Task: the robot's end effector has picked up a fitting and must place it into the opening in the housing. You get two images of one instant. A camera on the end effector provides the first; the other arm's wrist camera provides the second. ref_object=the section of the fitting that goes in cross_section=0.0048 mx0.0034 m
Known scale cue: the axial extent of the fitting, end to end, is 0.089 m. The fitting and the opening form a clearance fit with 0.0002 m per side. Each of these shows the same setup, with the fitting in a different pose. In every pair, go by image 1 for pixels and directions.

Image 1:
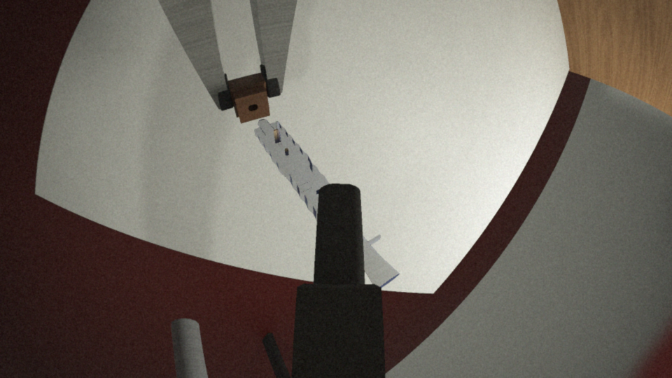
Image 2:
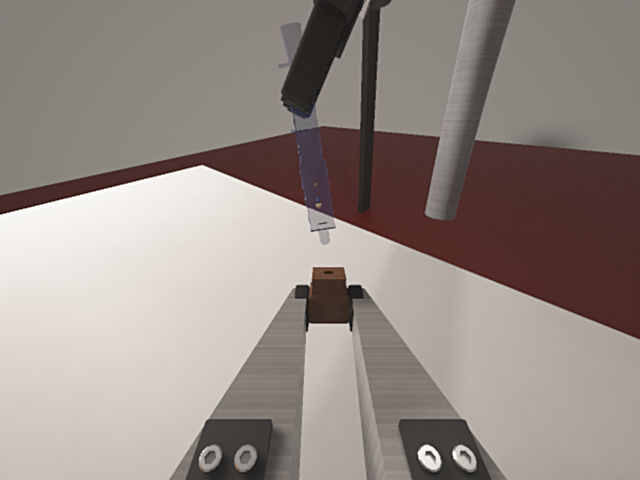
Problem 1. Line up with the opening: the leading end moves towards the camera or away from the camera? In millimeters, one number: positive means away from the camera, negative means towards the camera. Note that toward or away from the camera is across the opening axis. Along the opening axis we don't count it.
0

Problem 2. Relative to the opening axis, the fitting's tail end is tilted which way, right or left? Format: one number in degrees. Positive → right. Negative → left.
+9

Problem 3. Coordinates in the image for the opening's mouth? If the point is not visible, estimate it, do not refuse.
(253, 107)

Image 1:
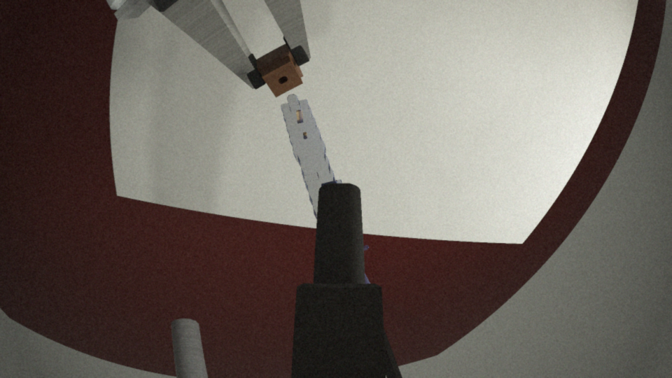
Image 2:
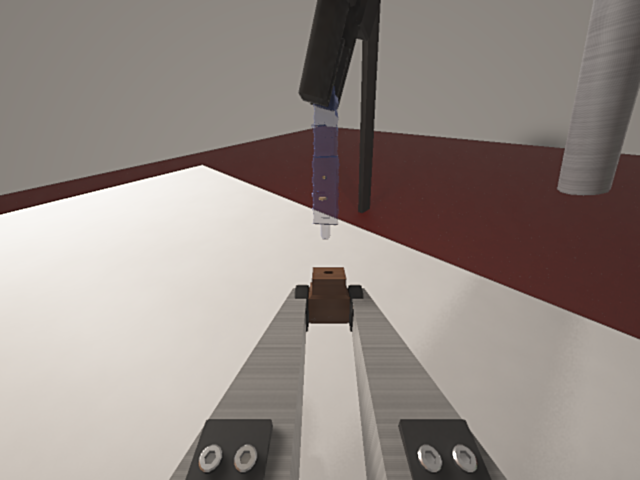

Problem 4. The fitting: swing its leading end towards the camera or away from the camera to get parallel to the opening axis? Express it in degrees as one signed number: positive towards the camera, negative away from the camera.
-4

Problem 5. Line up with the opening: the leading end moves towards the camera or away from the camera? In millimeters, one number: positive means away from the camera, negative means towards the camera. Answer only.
0

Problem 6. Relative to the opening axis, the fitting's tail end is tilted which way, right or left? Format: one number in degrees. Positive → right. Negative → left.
+1

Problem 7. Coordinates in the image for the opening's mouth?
(283, 80)

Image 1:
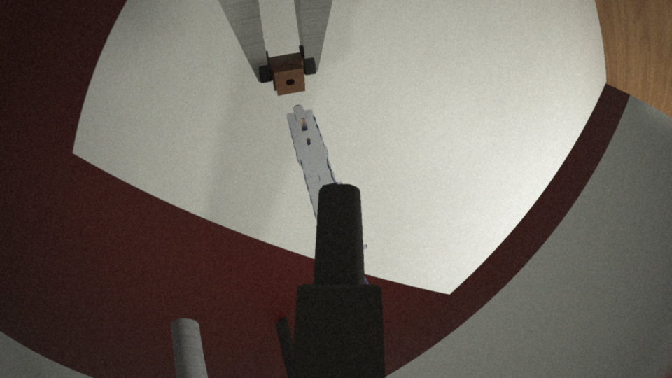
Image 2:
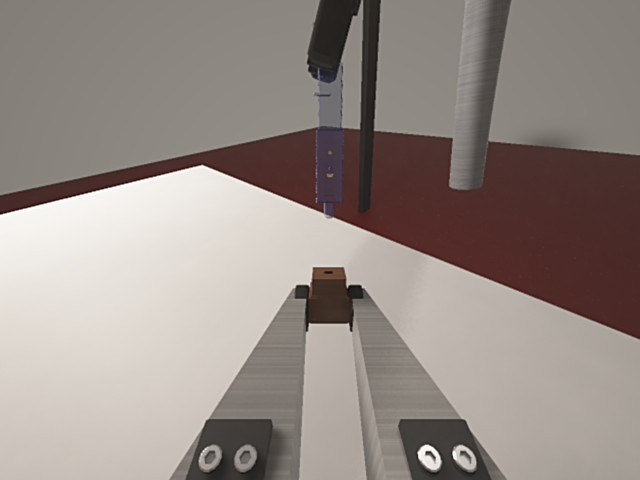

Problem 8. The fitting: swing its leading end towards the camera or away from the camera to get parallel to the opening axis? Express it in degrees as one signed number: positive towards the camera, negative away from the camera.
0

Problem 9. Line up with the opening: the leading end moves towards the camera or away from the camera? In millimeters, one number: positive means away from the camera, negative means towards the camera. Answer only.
0

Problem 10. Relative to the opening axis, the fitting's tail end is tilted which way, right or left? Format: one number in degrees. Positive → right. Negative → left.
0

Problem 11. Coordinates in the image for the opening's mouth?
(290, 82)

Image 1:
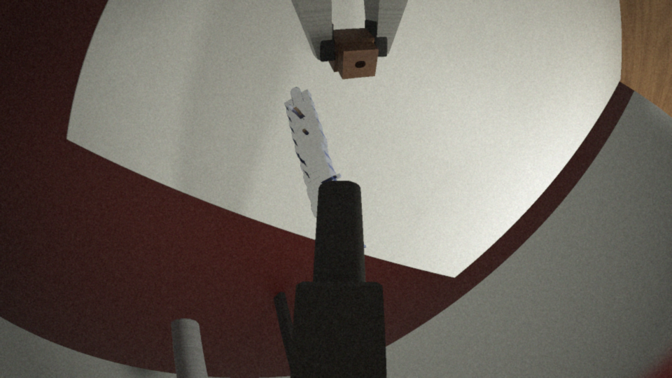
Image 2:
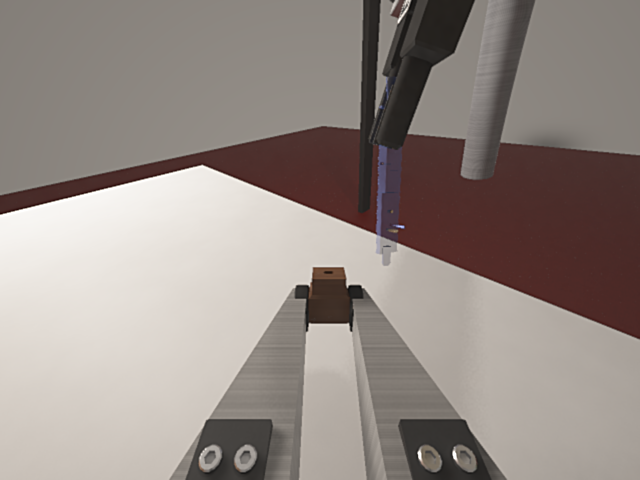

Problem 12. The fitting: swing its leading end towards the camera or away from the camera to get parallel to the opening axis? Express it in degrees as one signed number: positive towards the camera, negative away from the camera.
-3

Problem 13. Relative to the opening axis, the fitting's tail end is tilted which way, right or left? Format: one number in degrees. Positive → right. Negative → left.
0

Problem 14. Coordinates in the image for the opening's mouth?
(360, 64)

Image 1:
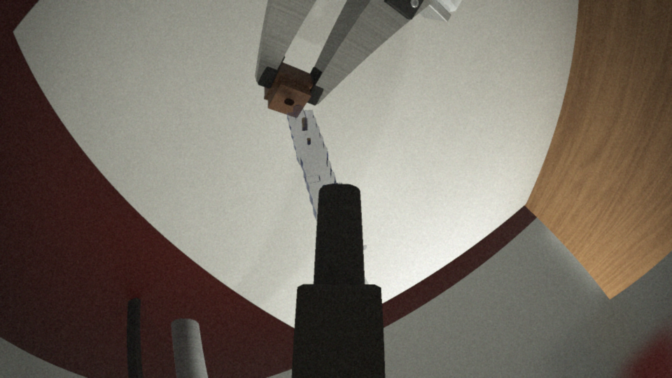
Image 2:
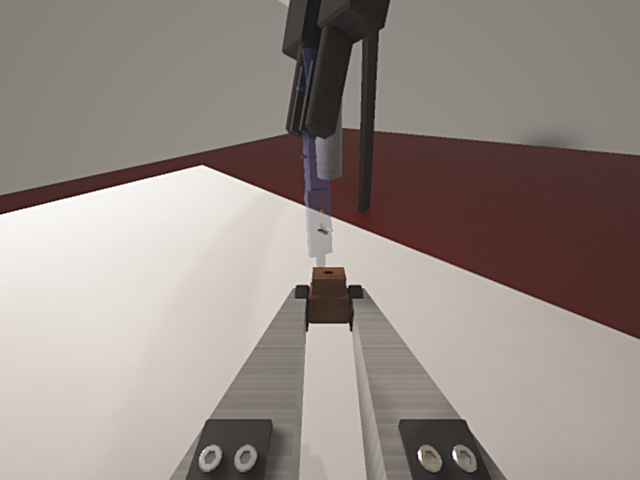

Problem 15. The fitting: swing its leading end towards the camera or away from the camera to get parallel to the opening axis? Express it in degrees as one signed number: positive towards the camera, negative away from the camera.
+3

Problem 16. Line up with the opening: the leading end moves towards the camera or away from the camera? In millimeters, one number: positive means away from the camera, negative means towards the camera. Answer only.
-1

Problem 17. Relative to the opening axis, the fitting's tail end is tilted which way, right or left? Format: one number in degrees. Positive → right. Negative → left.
+4

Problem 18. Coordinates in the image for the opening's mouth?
(289, 102)
